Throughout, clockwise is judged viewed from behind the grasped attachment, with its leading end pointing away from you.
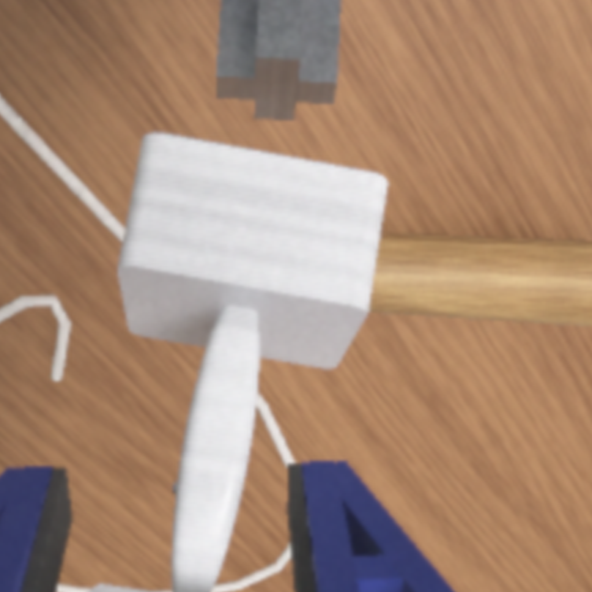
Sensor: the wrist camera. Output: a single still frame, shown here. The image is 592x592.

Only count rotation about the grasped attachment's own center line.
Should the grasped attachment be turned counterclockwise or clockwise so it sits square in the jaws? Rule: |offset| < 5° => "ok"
ok
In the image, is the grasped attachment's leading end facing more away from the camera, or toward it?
away
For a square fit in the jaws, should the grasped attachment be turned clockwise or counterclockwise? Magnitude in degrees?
counterclockwise, 3°
